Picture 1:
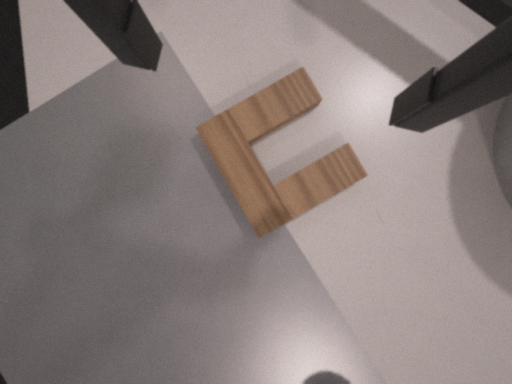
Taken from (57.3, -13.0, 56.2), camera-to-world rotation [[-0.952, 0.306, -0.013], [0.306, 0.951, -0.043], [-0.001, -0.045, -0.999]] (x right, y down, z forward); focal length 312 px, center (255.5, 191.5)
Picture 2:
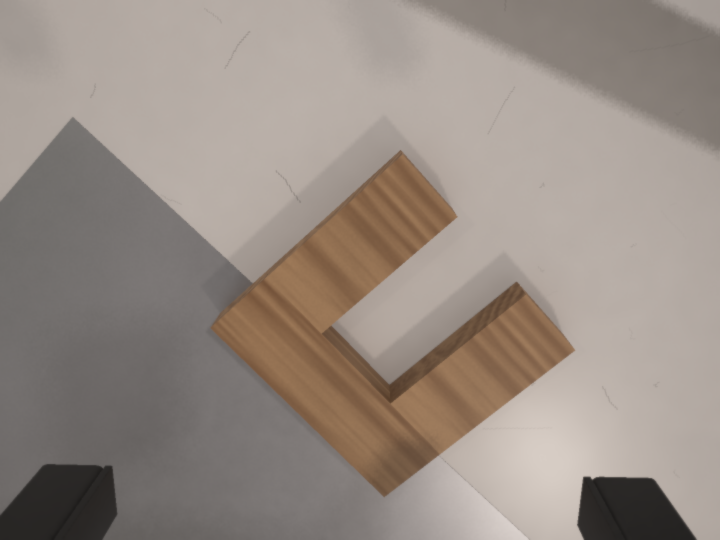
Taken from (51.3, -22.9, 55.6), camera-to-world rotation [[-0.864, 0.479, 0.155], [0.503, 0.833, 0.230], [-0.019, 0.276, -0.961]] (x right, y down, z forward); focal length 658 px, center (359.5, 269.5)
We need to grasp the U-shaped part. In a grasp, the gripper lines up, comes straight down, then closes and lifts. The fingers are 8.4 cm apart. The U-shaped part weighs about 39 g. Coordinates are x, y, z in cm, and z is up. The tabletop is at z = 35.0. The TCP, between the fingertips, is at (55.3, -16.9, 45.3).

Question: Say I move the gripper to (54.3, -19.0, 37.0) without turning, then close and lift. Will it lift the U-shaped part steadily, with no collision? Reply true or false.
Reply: false

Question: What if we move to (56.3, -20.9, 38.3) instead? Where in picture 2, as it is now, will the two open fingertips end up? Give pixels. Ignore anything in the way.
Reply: (97, 240) and (405, 245)

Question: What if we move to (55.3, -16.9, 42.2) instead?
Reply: (166, 408) and (538, 416)

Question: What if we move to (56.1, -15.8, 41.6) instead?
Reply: (173, 446) and (522, 454)

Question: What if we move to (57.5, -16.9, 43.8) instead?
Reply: (58, 492) and (462, 501)
